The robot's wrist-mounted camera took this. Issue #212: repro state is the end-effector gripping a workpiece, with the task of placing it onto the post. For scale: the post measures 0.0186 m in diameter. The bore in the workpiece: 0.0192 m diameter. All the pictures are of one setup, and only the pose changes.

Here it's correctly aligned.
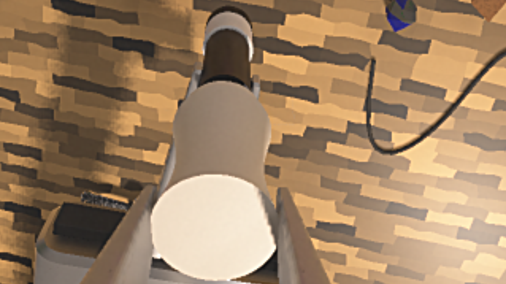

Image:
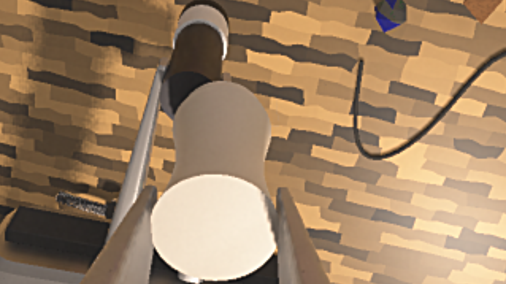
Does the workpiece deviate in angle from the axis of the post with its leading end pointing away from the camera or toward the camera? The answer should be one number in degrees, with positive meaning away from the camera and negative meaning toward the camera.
0

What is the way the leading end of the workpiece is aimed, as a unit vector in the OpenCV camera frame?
[-0.05, -0.53, 0.85]

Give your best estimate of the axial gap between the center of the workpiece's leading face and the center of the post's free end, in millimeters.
0 mm

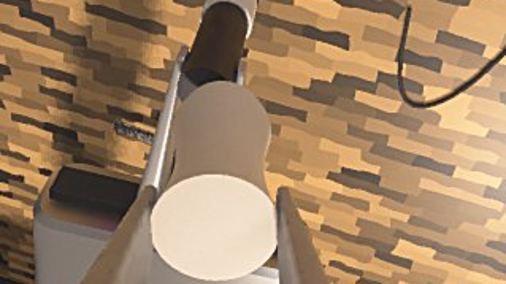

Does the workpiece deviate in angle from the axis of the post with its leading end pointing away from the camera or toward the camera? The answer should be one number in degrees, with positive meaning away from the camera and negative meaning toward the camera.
+11

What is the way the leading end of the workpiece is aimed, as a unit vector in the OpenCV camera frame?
[-0.05, -0.53, 0.85]

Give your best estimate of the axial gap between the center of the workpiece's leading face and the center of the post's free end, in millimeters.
14 mm

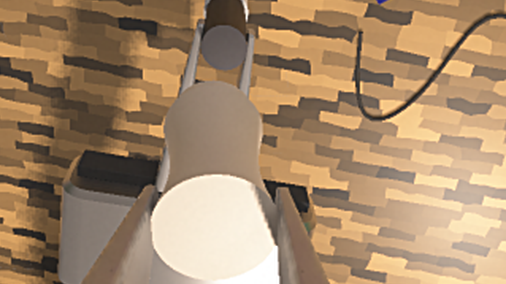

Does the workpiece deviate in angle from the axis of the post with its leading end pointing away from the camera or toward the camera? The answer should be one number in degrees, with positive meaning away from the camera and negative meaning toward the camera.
0

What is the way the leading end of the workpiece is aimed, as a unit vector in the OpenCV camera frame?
[-0.10, -0.53, 0.84]

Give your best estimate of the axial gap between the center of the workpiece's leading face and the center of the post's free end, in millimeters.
59 mm

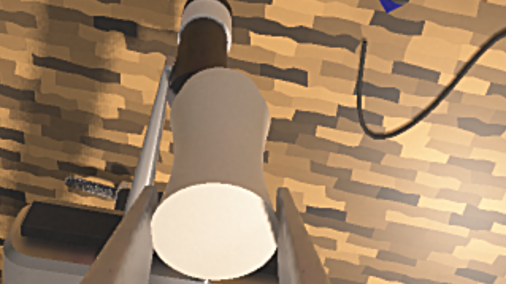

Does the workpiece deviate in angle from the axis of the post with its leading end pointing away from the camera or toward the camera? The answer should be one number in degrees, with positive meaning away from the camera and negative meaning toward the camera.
-3

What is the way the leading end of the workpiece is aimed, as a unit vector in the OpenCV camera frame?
[-0.06, -0.61, 0.79]

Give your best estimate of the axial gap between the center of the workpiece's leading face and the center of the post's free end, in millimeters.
5 mm

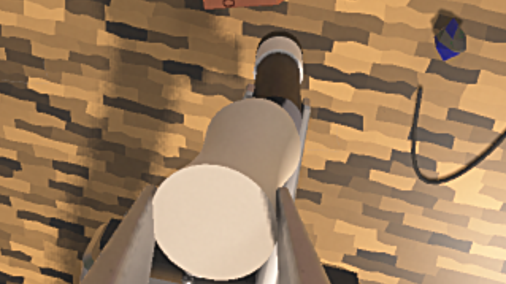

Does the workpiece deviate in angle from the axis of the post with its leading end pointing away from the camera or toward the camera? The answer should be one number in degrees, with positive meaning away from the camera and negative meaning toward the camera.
+4

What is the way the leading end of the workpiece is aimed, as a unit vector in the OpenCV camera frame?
[0.14, -0.42, 0.90]

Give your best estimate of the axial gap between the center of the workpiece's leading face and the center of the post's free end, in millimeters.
14 mm

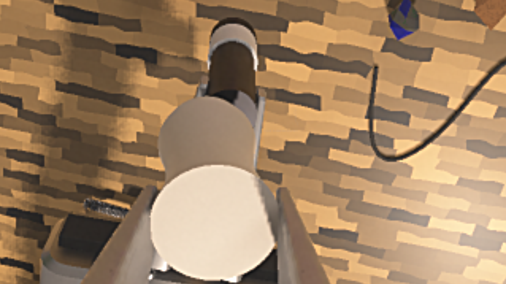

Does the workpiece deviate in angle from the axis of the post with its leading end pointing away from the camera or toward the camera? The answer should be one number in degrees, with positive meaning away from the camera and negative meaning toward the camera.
+7

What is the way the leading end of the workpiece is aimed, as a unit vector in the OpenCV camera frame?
[-0.15, -0.42, 0.89]

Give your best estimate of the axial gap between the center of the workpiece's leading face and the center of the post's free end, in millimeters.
15 mm

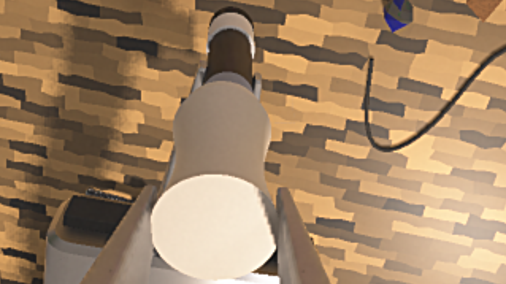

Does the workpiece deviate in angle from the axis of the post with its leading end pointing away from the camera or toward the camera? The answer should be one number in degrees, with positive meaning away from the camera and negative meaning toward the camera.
0

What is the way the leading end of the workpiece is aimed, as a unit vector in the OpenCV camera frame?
[-0.05, -0.53, 0.85]

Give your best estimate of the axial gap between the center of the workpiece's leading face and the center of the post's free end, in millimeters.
27 mm
